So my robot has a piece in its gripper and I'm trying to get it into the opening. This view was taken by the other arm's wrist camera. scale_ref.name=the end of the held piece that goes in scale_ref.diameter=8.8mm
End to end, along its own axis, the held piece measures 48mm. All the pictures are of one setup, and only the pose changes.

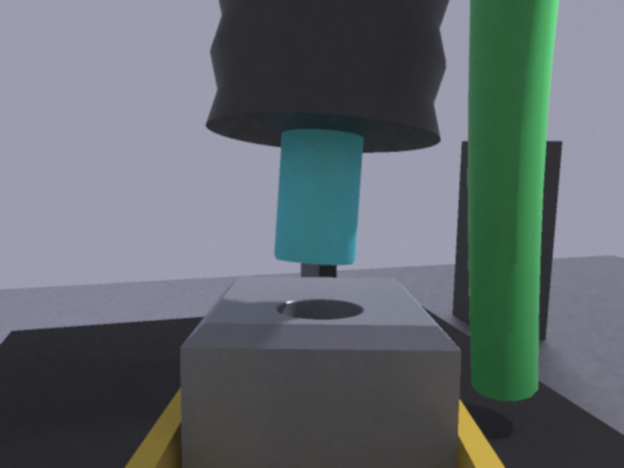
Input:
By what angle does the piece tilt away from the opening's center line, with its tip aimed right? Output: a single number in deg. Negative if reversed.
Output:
-3

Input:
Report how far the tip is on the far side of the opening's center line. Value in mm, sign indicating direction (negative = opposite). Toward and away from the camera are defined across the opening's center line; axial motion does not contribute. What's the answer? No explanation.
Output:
1.5

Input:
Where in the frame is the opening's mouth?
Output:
[319, 308]

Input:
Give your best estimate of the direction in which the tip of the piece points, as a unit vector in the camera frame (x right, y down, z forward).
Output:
[-0.07, 1.00, 0.03]

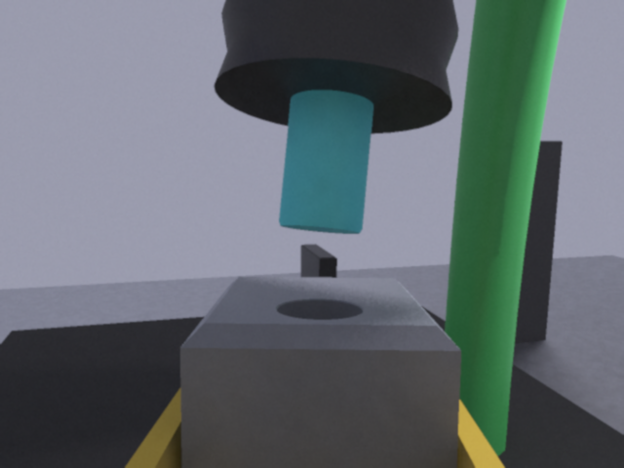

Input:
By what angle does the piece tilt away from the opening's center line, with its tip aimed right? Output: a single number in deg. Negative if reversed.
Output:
-5

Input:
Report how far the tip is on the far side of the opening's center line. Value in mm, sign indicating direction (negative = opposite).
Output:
0.0

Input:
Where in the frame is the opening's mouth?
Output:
[319, 308]

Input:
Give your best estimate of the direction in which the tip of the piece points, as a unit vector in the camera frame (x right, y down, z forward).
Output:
[-0.09, 0.99, -0.05]

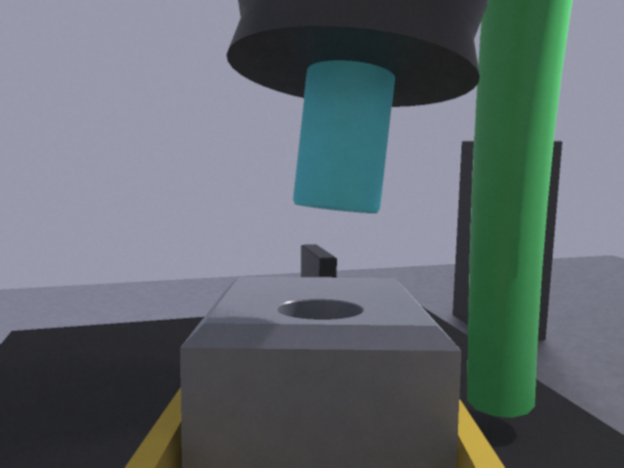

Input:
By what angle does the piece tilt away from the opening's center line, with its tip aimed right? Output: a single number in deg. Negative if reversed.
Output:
-6

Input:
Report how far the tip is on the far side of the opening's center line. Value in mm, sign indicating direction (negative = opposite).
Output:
-2.1

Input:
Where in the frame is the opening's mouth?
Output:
[319, 308]

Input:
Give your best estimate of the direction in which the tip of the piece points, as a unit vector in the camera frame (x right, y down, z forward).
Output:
[-0.11, 0.99, 0.01]

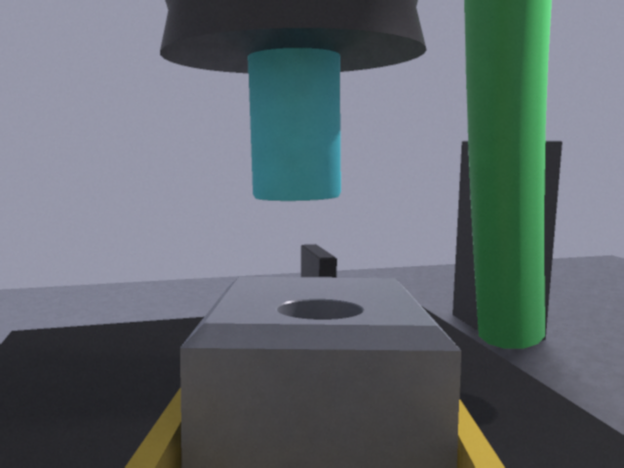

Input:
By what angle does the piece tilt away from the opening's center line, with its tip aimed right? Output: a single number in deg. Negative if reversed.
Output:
2

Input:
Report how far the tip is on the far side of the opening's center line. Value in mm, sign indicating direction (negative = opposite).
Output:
-2.5

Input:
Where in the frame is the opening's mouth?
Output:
[319, 308]

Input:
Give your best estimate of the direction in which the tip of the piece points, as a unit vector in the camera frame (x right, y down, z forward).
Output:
[0.02, 0.99, 0.16]

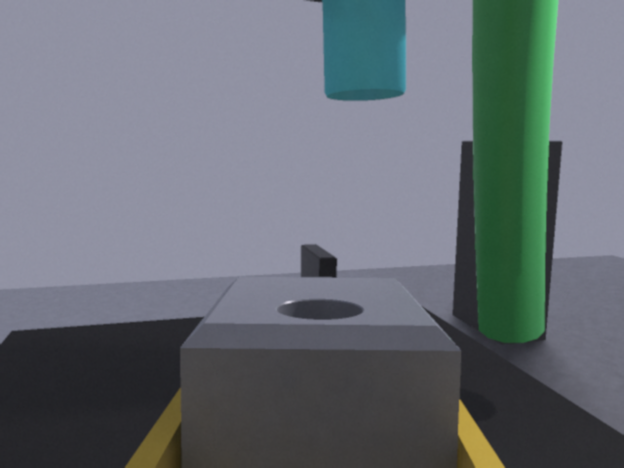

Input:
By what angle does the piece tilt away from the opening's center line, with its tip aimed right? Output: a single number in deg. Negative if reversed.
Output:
2

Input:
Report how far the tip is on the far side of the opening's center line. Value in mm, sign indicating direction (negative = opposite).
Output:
3.6

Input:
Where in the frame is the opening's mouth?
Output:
[319, 308]

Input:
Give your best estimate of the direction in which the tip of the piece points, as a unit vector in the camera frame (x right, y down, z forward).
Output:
[0.03, 0.99, 0.11]

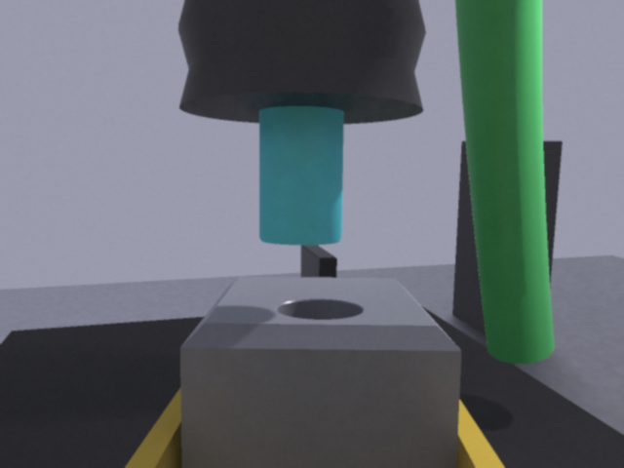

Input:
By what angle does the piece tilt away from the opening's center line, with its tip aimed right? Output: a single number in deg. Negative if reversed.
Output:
0

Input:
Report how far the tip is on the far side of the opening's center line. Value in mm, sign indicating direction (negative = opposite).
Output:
0.7

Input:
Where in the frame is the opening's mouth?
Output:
[319, 308]

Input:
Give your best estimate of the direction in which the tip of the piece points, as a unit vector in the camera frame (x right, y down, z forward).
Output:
[-0.01, 0.99, 0.10]

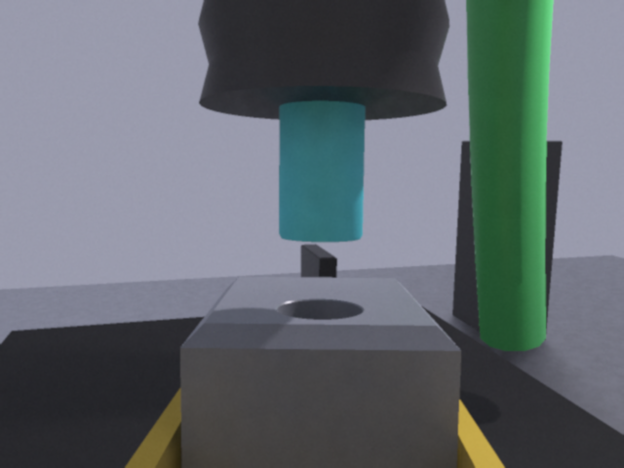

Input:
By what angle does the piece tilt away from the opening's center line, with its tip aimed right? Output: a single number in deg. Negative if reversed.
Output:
0

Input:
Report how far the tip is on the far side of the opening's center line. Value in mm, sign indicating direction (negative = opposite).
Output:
0.0

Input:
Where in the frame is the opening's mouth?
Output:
[319, 308]

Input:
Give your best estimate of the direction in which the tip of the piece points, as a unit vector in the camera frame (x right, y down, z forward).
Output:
[-0.01, 0.99, 0.10]
